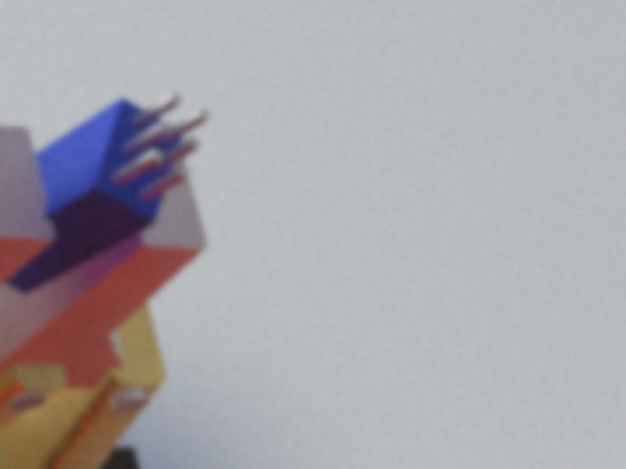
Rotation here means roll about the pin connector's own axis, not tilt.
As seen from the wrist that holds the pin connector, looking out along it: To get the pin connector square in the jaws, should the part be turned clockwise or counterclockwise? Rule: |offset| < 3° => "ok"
Clockwise
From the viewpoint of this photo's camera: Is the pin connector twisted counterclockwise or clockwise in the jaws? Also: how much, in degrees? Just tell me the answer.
Clockwise, 27°
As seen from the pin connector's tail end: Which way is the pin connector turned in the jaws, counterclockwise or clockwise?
Counterclockwise
